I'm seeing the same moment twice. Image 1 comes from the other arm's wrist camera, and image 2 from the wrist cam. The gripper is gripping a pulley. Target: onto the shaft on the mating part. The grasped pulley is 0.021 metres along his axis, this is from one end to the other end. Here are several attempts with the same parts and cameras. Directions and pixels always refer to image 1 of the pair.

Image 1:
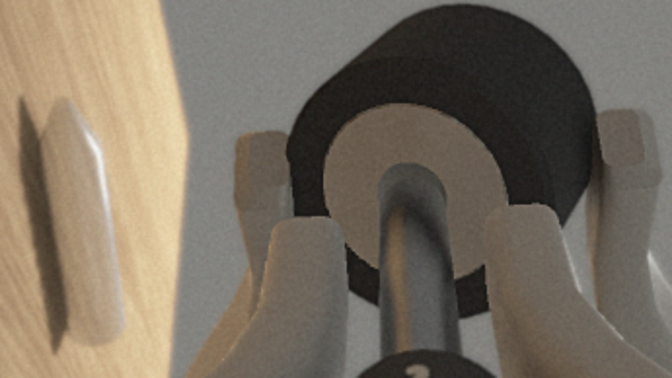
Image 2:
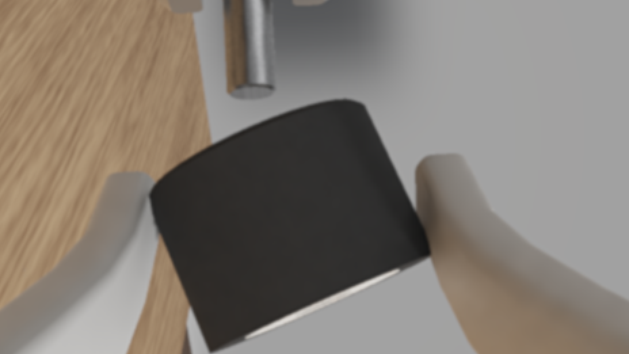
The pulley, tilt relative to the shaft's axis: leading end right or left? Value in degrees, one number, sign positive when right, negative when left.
-21

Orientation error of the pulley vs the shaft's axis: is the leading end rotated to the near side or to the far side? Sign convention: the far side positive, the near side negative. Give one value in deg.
2
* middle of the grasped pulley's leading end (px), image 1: (412, 196)
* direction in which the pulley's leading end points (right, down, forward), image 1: [-0.40, 0.36, -0.84]

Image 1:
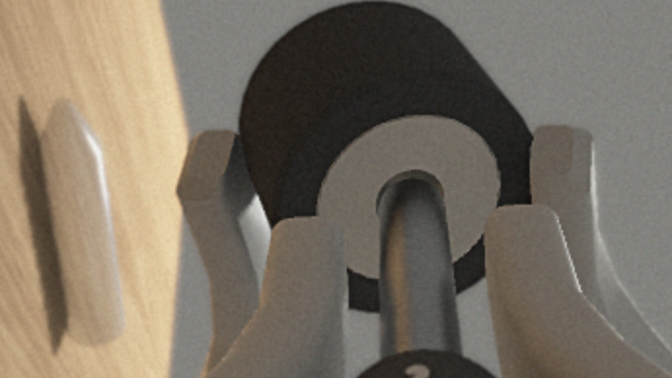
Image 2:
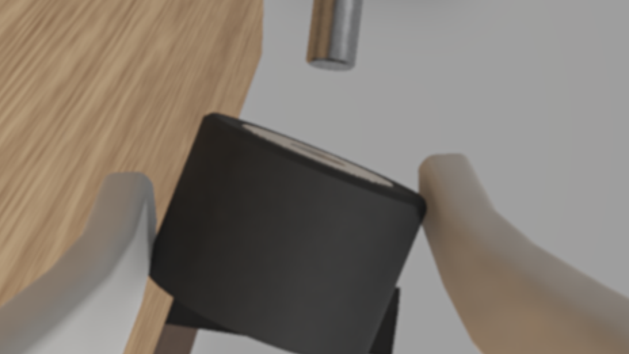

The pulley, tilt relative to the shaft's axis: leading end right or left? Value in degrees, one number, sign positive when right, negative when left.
15

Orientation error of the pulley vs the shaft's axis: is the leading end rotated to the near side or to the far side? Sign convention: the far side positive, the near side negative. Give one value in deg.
10
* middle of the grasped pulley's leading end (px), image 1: (410, 201)
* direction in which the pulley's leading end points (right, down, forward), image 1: [0.22, 0.46, -0.86]

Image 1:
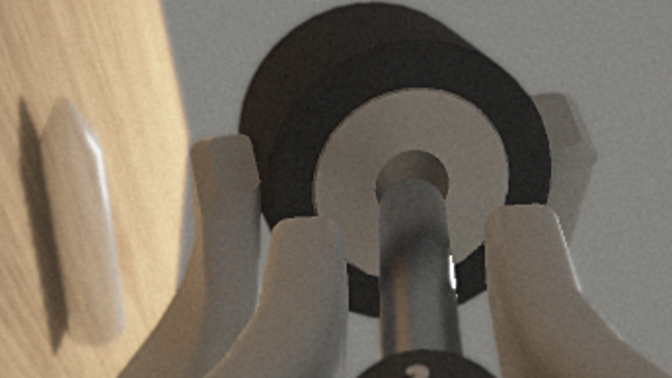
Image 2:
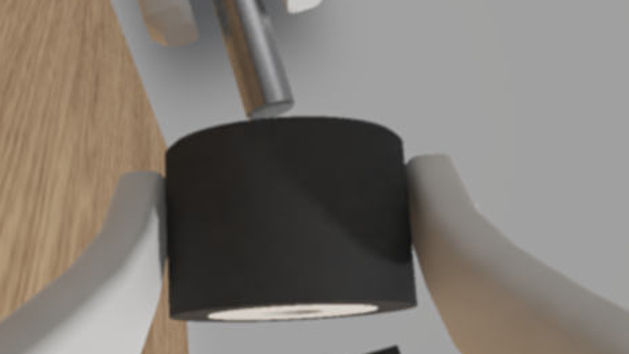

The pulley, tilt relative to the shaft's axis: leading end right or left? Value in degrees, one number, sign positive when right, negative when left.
13

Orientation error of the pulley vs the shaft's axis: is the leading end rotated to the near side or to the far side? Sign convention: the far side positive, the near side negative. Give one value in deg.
-1
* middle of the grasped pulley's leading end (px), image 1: (412, 186)
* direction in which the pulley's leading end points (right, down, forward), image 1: [0.18, 0.29, -0.94]

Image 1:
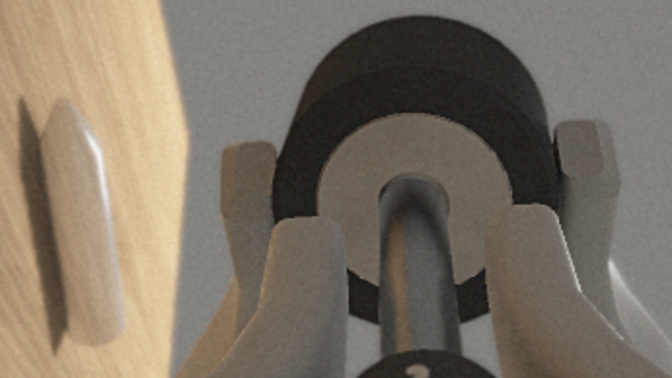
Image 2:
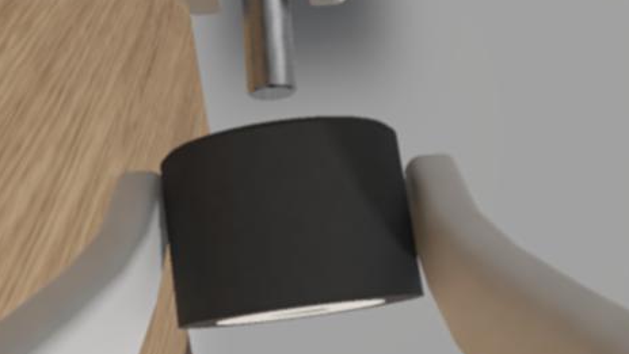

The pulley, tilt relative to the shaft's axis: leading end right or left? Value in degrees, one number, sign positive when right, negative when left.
-4

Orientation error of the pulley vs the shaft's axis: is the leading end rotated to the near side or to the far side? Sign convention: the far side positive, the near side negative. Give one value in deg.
1
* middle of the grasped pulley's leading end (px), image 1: (413, 206)
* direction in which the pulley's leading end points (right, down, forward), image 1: [-0.11, 0.36, -0.93]

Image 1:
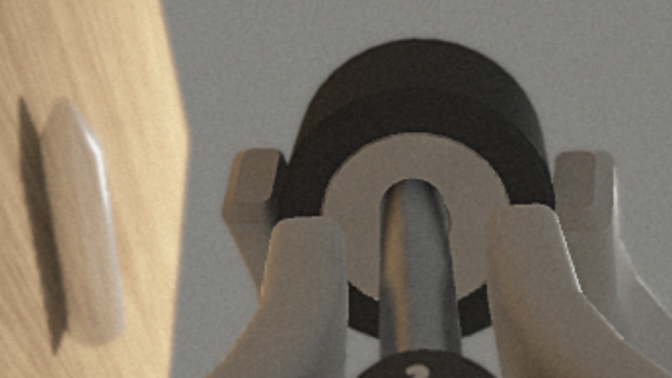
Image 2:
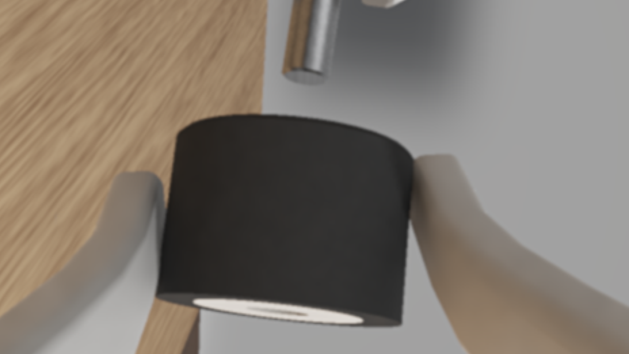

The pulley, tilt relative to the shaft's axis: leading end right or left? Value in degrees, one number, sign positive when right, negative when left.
-3

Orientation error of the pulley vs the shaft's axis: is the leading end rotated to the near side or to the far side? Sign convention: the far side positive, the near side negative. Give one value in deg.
0
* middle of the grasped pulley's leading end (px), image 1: (415, 223)
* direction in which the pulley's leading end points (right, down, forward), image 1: [-0.10, 0.34, -0.94]
